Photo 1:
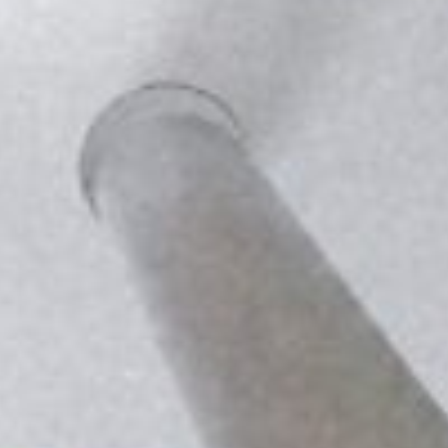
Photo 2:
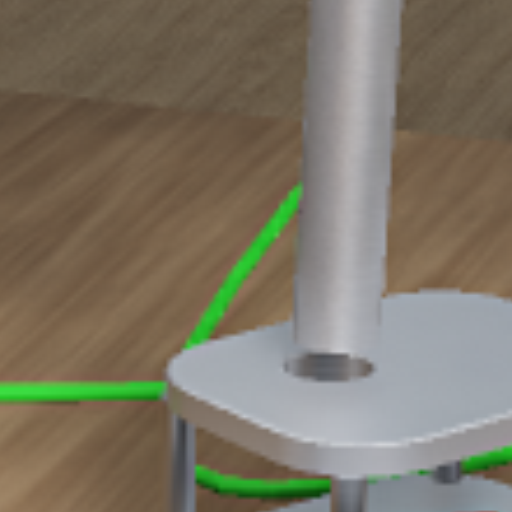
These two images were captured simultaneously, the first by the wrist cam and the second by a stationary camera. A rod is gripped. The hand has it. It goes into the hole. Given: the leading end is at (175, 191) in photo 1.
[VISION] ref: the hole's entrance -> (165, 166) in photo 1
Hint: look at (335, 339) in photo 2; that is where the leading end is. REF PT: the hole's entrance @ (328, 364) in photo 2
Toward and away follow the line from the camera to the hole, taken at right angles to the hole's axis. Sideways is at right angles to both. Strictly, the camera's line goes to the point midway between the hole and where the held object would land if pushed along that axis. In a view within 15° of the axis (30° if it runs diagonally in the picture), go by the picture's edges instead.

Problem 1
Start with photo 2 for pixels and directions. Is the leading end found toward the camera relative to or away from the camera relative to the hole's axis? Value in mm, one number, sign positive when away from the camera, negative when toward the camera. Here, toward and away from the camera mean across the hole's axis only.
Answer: 0
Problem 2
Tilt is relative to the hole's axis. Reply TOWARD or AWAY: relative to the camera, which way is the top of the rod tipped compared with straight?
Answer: AWAY
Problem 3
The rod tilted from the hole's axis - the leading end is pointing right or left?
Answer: Left
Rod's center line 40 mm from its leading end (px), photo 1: (292, 389)
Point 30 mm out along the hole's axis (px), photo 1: (216, 295)
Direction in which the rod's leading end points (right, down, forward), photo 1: [-0.13, -0.20, 0.97]
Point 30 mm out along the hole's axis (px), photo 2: (332, 161)
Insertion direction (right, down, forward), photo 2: [-0.02, 0.93, 0.36]
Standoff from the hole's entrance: 4 mm
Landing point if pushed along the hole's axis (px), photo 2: (334, 365)
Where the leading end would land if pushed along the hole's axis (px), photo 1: (169, 176)
